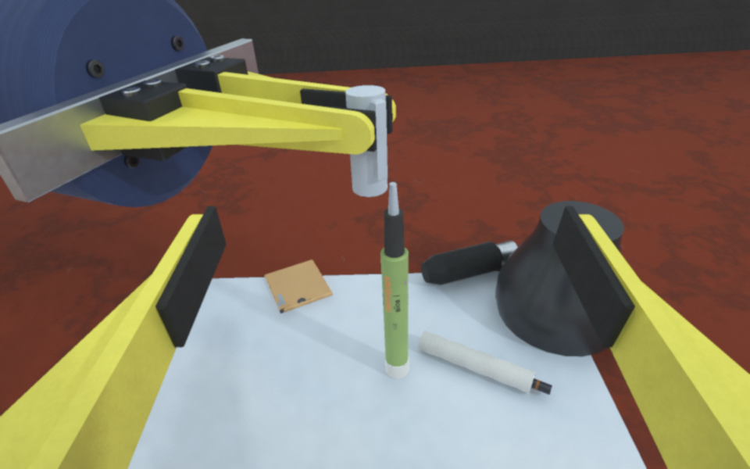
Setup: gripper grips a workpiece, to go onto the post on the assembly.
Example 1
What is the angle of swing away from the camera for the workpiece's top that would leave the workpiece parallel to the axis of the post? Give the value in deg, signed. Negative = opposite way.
-1
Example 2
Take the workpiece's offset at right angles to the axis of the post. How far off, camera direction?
4.4 mm too close to the camera.
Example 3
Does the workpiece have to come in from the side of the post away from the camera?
No
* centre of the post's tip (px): (392, 183)
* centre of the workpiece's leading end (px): (370, 188)
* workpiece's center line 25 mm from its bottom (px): (366, 109)
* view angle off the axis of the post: 61°
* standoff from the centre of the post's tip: 1.0 mm
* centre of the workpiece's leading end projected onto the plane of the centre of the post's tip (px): (370, 191)
